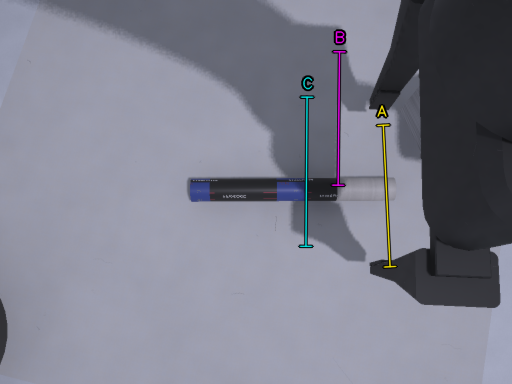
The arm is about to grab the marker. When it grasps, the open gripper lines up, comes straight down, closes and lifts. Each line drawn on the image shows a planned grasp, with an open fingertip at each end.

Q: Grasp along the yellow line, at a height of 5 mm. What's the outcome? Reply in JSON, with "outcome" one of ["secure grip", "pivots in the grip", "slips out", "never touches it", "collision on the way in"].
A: {"outcome": "secure grip"}
